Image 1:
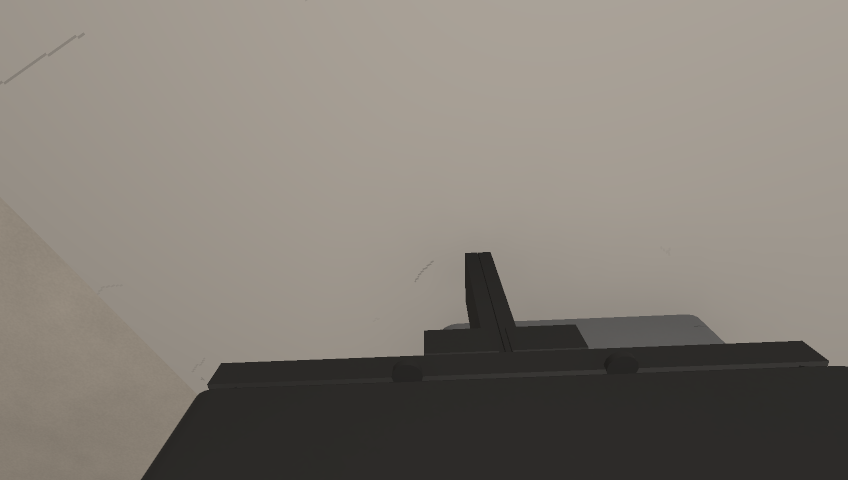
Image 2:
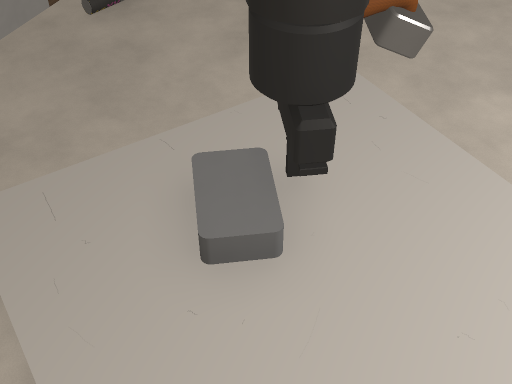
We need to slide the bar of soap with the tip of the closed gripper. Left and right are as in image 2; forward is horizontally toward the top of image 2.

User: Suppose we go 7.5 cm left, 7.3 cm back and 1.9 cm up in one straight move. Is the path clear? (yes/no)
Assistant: no
